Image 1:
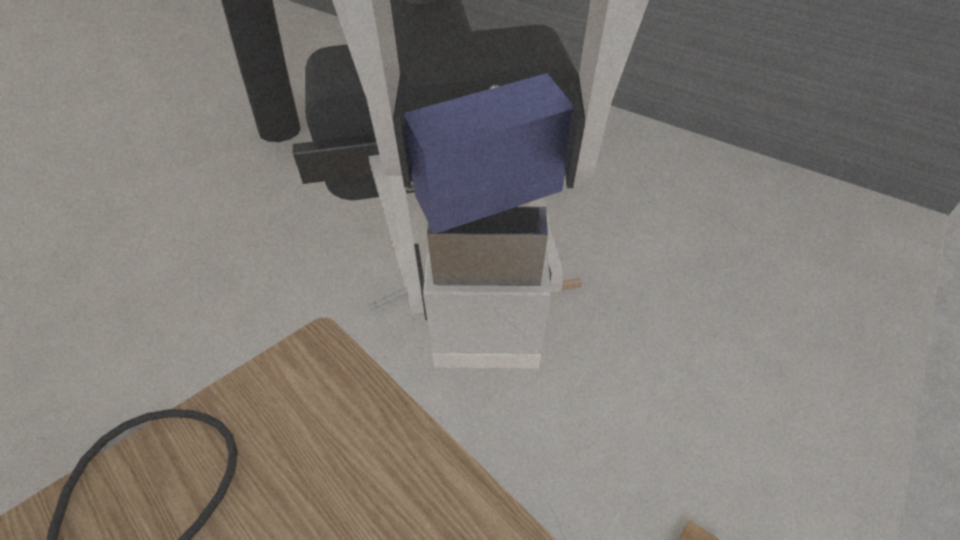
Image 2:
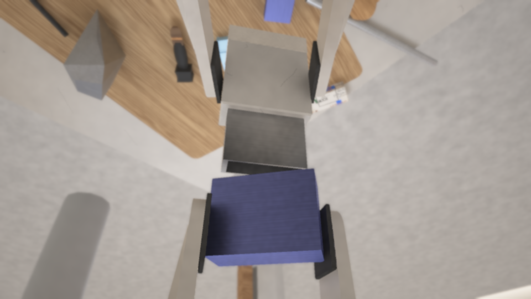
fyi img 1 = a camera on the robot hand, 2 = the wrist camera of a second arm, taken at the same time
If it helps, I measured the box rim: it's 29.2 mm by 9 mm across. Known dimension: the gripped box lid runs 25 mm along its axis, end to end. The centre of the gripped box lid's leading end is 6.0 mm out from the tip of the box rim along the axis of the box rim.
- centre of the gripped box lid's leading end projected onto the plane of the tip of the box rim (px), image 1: (488, 211)
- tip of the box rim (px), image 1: (487, 220)
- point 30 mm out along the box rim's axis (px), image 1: (488, 123)
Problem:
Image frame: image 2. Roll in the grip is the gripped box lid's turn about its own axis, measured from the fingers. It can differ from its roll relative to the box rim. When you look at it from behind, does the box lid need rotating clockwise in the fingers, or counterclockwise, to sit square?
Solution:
clockwise
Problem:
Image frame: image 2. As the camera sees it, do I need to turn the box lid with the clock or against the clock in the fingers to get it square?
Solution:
with
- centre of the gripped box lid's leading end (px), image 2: (266, 182)
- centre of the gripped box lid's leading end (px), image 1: (488, 194)
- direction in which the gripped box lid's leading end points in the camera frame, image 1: [0.01, 0.58, 0.81]
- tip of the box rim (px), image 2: (263, 170)
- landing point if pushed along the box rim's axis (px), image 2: (266, 166)
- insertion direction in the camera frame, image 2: [0.01, -0.84, 0.55]
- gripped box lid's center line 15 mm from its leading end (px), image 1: (489, 147)
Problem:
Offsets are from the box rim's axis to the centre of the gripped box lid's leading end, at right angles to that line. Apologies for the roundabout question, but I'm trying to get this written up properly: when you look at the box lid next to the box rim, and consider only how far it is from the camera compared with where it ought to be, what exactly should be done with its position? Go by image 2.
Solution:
Move it farther from the camera
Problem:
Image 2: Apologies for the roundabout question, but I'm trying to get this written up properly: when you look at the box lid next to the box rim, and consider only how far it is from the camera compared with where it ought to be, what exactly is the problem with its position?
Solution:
It's too close to the camera
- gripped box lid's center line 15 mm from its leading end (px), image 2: (265, 226)
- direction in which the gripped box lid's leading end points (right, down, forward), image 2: [0.01, -0.84, 0.55]
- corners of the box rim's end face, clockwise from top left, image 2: (222, 159), (307, 168), (300, 180), (220, 172)
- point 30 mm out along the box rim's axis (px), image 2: (262, 258)
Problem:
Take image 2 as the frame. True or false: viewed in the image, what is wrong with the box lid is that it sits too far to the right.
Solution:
True
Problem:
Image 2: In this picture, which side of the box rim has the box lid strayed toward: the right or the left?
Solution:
It has strayed toward the right.
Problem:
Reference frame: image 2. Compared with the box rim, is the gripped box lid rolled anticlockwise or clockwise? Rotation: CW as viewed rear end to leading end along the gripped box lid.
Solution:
anticlockwise
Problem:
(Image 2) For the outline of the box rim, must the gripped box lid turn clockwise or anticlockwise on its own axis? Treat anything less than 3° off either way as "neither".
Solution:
clockwise
